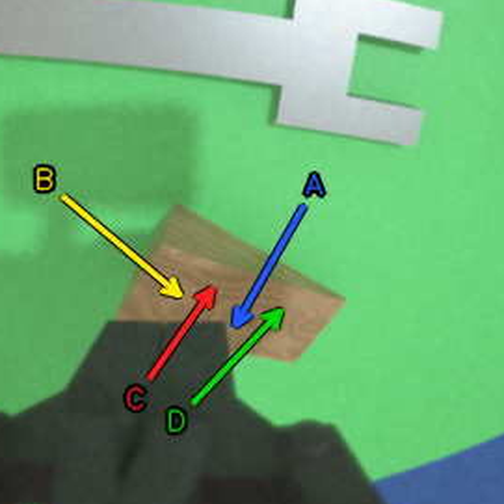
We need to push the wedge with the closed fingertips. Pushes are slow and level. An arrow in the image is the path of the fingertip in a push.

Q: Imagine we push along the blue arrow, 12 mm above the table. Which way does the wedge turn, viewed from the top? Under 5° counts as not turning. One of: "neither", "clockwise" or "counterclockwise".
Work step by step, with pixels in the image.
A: The push goes from (303, 206) to (235, 324).
In the image, it goes mostly down.
The center of mass is at (213, 290). Projected to the push's height, it's at (214, 286).
The push's line passes right of the center of mass.
Pushing down, right of the center of mass, turns it clockwise.
Answer: clockwise
